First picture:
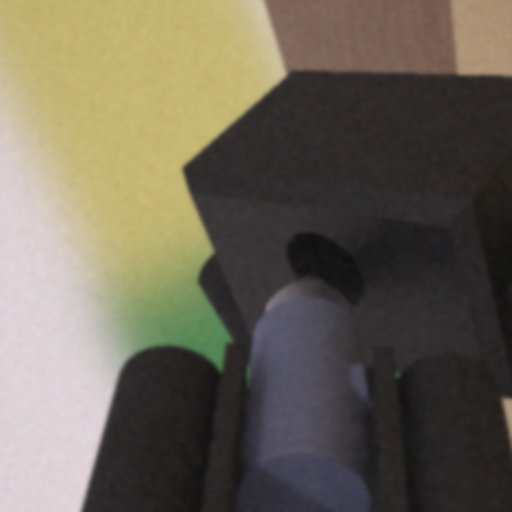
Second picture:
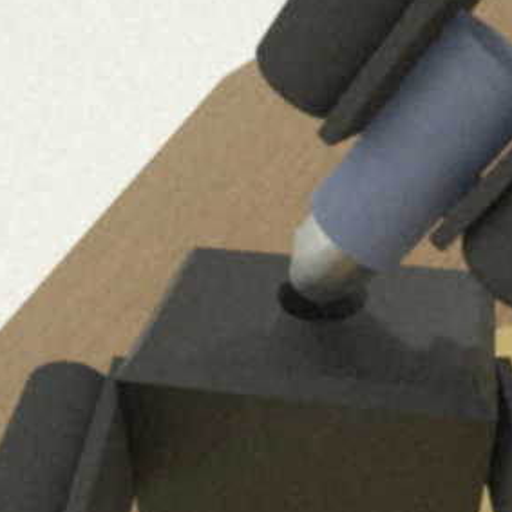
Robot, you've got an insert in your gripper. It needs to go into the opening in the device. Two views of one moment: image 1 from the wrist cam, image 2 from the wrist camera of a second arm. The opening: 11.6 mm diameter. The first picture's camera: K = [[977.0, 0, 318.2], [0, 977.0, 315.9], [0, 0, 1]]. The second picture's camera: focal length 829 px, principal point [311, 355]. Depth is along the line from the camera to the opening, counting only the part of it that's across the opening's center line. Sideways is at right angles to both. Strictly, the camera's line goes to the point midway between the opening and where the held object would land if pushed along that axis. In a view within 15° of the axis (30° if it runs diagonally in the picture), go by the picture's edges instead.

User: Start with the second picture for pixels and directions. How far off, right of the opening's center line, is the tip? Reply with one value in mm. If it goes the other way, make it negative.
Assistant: -1.6
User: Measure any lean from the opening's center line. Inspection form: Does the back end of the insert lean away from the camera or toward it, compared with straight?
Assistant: The back end leans 4° toward the camera.
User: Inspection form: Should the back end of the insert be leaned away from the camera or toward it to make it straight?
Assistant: The back end should be leaned 4° away from the camera.
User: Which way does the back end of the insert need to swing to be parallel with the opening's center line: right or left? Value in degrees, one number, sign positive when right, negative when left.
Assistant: -35
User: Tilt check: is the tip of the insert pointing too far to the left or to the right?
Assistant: left
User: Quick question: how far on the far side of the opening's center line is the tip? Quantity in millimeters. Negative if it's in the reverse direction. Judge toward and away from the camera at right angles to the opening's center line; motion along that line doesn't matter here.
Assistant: -2.0
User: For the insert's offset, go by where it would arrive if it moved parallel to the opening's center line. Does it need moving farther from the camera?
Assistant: Yes.
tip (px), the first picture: [309, 295]
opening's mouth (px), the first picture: [324, 270]
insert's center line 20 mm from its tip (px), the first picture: [306, 396]
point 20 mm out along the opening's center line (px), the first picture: [232, 372]
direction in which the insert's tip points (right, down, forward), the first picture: [0.01, -0.59, 0.81]
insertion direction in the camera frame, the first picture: [0.55, -0.63, 0.55]
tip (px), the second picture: [309, 285]
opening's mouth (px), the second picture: [321, 295]
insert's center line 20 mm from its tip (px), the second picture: [407, 169]
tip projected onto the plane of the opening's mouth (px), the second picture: [309, 304]
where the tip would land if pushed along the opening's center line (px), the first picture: [321, 282]
